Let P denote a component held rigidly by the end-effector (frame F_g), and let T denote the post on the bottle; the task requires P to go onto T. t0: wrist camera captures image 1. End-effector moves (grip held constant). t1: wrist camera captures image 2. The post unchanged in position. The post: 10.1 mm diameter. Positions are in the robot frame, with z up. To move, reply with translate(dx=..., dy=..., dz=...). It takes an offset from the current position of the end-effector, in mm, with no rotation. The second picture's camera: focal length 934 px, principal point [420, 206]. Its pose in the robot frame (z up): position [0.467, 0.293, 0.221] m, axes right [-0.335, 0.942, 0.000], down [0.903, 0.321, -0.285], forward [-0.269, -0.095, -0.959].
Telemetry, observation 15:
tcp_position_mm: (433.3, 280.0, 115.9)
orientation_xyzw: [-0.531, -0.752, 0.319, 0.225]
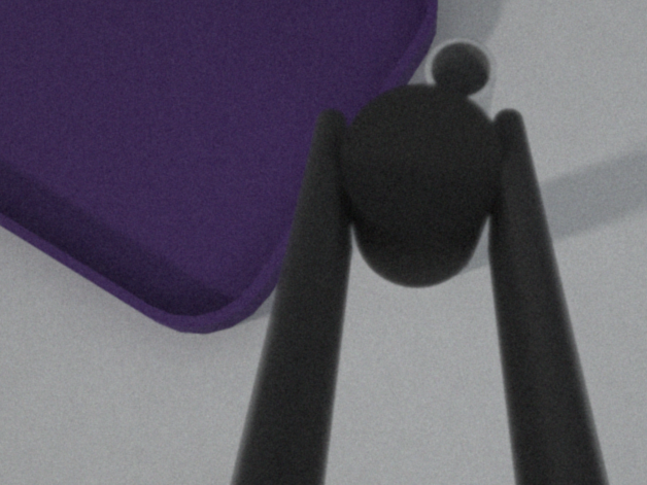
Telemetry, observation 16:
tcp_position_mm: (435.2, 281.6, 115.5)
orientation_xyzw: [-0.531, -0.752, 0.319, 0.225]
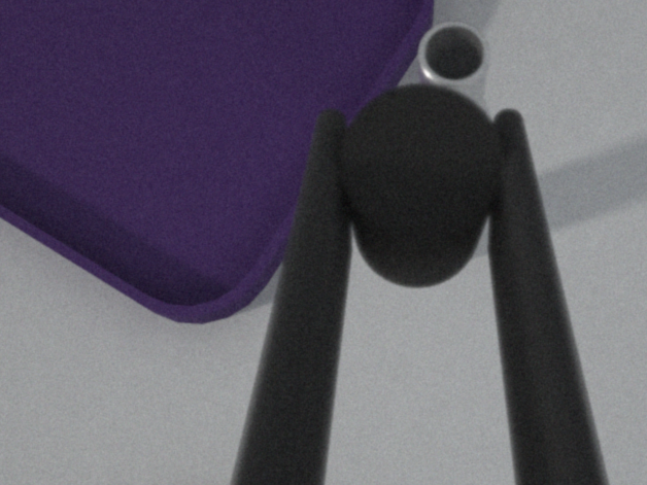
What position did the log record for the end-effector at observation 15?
(433.3, 280.0, 115.9)
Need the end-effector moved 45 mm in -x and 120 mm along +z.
translate(dx=-45.0, dy=0.0, dz=120.0)
